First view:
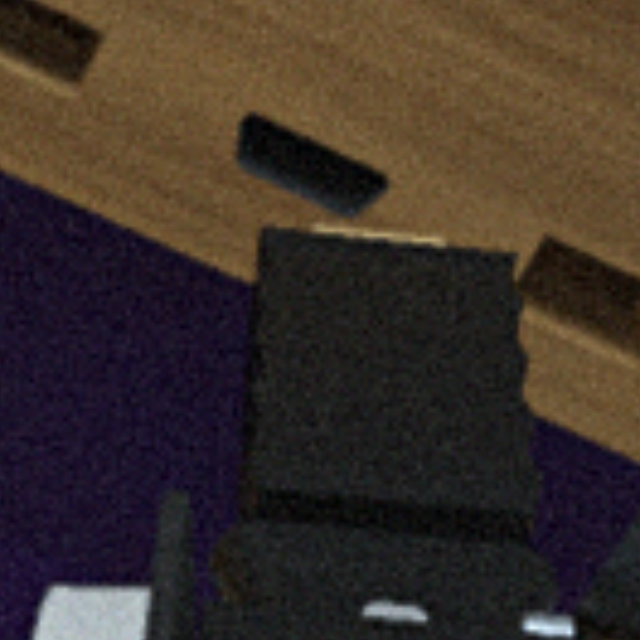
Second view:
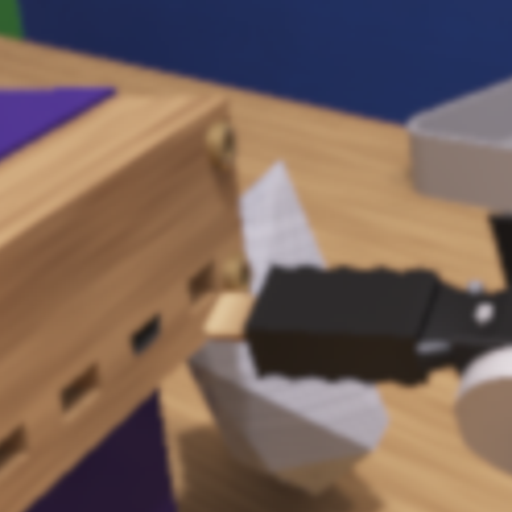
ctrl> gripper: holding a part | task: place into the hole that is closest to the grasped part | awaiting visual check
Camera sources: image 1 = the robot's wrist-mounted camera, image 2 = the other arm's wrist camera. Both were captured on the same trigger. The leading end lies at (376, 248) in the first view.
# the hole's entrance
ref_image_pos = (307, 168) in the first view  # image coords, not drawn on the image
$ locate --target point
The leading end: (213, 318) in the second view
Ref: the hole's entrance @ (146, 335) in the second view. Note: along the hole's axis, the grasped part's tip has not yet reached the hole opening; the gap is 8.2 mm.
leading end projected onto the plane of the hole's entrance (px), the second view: (157, 315)
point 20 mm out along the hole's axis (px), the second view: (289, 344)

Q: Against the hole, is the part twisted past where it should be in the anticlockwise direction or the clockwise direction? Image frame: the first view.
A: anticlockwise

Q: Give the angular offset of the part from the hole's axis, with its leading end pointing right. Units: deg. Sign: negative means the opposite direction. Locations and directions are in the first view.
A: -1.5

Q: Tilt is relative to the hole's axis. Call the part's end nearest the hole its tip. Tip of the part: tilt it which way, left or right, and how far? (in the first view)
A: 1.5° to the right
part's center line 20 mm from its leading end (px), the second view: (362, 324)
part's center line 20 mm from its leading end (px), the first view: (381, 462)
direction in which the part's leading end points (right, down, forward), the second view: [-0.91, -0.04, 0.42]
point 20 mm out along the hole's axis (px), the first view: (292, 356)
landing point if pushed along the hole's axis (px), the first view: (379, 177)

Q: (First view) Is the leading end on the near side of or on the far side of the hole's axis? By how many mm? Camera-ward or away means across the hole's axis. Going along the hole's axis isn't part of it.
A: 0 mm

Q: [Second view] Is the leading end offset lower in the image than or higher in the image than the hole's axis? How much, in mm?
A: 3 mm higher

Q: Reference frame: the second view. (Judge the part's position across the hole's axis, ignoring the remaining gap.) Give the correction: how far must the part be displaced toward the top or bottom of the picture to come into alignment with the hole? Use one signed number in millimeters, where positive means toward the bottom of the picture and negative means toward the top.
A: +3 mm
